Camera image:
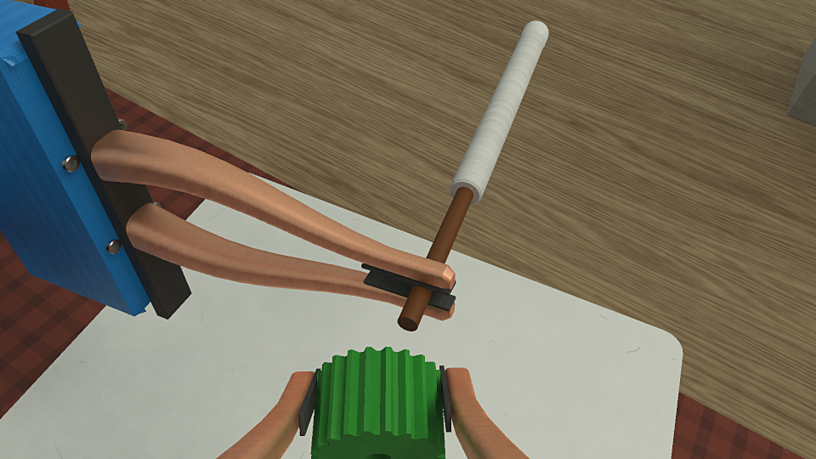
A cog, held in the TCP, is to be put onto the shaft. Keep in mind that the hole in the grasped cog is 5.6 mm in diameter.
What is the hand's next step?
Tilt the cog's tail end 21° left, pivoting on its leading end. Shift the cog 0.9 mm right and 0.7 mm to the near side. Then guide it straight on.
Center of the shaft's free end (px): (407, 324)
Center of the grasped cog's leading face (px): (379, 378)
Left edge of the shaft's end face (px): (397, 319)
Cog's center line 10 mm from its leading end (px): (378, 419)
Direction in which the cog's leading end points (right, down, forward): [-0.02, -0.76, 0.65]
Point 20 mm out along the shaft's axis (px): (377, 391)
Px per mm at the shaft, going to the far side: 2.3
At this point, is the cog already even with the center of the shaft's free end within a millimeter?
No
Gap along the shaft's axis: 16.3 mm
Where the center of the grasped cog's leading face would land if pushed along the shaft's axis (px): (403, 324)
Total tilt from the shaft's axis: 21°
